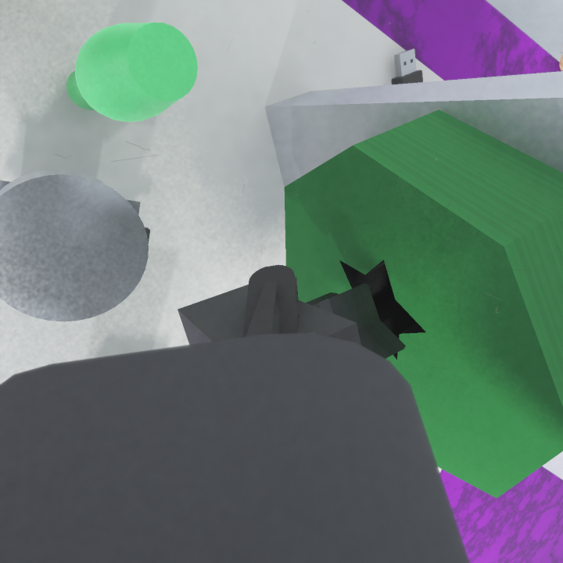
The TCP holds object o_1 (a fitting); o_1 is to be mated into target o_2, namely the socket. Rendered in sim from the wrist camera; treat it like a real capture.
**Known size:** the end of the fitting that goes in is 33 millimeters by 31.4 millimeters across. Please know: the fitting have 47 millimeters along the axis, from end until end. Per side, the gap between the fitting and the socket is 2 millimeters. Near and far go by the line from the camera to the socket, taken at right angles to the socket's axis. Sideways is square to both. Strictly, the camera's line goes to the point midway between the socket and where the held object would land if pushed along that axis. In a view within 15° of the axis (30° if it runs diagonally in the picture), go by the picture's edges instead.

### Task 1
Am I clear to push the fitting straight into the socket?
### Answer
No. Swing the fitting's rear end 6° down in the image and 3° farther from the camera, pivoting on its leading end. Turn it 12° clockwise, as seen from its rear end. Move the fitting 5 mm up in the image and 11 mm farther from the camera. Then push it straight in.
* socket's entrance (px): (376, 306)
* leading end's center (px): (366, 330)
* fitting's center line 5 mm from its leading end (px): (353, 336)
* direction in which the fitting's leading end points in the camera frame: [0.86, -0.33, 0.38]
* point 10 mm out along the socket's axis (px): (354, 319)
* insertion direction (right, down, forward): [0.83, -0.43, 0.35]
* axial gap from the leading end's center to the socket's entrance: 14 mm
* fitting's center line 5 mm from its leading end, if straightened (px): (354, 338)
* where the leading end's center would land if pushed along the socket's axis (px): (400, 309)
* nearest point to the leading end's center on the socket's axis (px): (345, 325)
